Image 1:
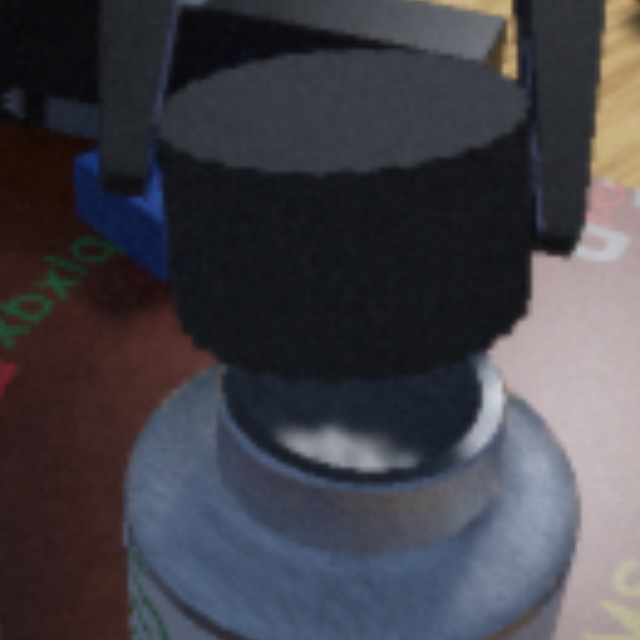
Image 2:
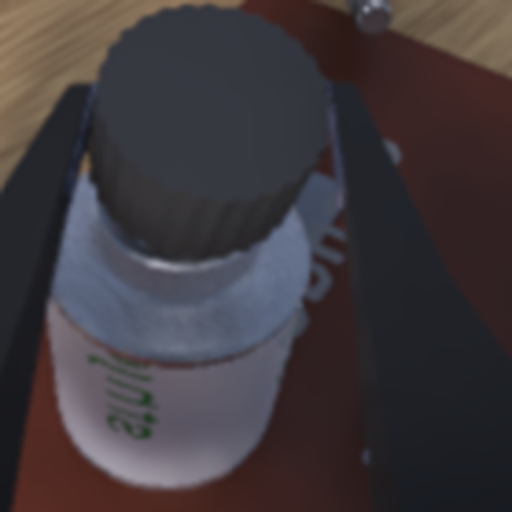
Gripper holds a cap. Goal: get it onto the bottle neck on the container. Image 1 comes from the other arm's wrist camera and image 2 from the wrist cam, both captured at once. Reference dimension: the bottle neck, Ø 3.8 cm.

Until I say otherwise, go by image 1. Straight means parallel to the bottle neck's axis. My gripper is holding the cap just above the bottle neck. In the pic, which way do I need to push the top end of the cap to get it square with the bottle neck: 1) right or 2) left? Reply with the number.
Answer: 1
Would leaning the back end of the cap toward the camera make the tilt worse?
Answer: No
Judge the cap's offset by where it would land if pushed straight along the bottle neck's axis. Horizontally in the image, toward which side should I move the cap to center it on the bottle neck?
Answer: The right.
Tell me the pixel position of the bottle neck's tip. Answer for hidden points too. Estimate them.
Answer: (363, 385)
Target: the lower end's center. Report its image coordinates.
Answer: (353, 296)
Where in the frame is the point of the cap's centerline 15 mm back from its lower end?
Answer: (346, 184)
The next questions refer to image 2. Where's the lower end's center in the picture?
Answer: (194, 163)
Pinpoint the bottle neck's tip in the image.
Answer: (180, 197)
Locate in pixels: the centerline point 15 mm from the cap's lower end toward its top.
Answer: (206, 124)
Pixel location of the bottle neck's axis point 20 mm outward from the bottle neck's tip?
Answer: (186, 134)
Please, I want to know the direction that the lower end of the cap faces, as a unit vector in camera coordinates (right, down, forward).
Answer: [-0.22, 0.59, 0.78]
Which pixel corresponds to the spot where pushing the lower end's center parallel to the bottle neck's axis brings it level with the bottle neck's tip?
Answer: (190, 203)
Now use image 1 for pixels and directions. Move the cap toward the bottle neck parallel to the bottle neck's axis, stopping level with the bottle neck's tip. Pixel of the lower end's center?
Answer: (347, 377)
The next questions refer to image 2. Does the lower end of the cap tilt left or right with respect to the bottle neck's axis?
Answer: left
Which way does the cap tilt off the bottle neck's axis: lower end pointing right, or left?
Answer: left
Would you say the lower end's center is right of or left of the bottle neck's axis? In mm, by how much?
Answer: 2.1 mm right
